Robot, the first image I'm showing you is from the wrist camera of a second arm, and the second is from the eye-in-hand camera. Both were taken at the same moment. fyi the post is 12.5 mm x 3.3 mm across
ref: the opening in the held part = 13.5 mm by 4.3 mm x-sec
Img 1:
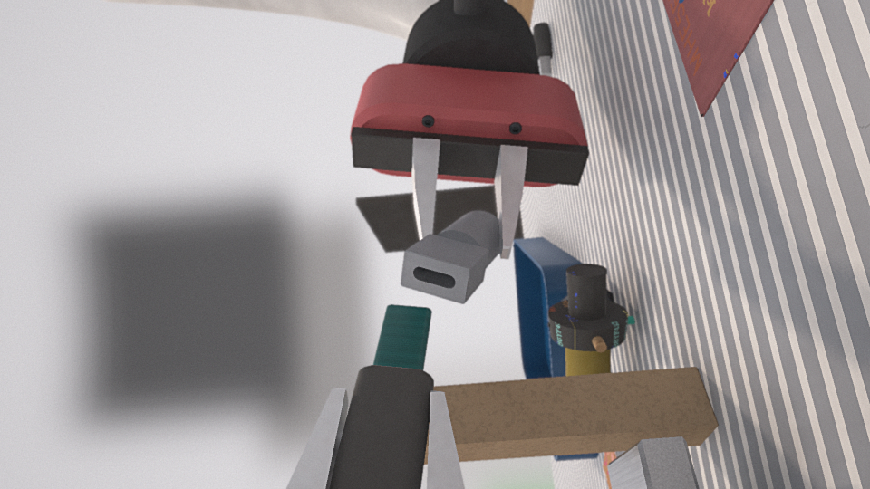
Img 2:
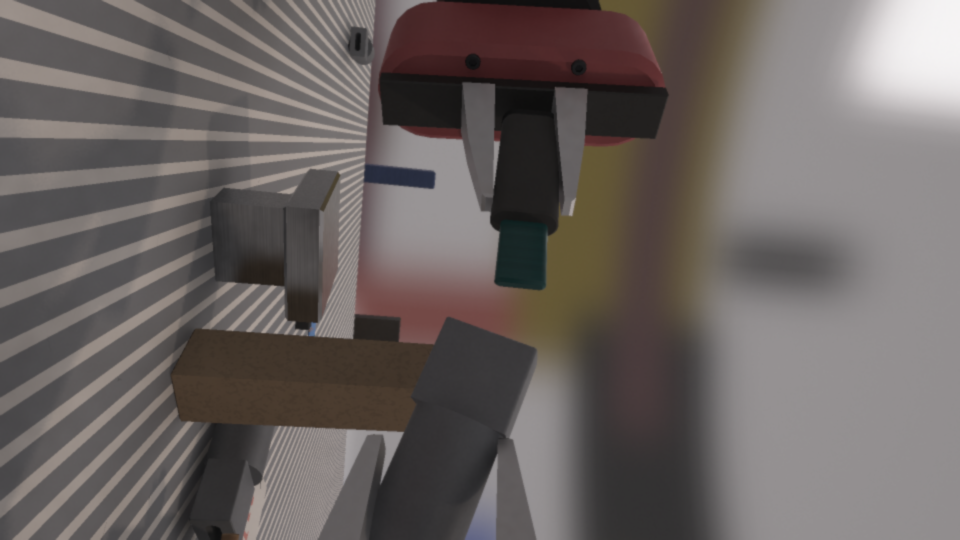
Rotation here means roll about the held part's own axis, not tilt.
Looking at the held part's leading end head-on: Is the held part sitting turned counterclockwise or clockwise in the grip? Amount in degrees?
3 degrees clockwise
